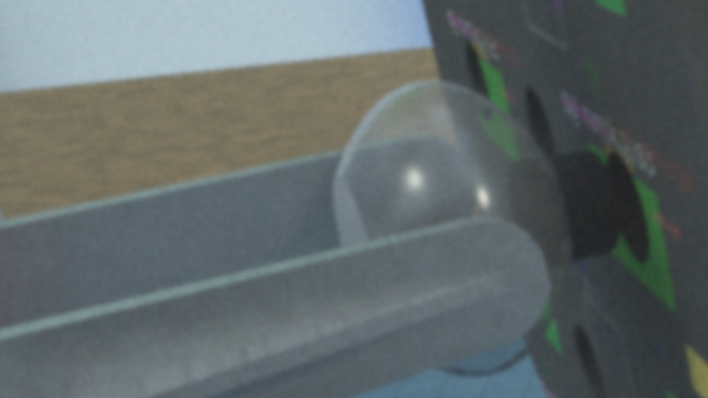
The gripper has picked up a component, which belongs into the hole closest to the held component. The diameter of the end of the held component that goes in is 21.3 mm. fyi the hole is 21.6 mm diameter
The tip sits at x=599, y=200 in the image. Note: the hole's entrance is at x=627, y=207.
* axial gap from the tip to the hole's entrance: 3.9 mm
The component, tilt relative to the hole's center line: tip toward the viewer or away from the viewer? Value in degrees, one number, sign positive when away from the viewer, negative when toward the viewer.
+6
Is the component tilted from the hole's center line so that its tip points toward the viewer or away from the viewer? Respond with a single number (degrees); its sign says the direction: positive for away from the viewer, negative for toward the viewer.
+6
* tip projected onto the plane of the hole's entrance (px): x=618, y=195
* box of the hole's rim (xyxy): [607, 154, 648, 260]
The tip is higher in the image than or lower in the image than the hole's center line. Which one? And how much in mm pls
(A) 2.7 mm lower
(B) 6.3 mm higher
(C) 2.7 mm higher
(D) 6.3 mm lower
C
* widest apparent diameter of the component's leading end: 103 px
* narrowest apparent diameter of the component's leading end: 34 px
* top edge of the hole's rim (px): x=612, y=154
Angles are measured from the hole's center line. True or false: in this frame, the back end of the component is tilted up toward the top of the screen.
True
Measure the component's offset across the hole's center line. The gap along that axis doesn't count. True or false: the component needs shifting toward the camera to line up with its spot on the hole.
True
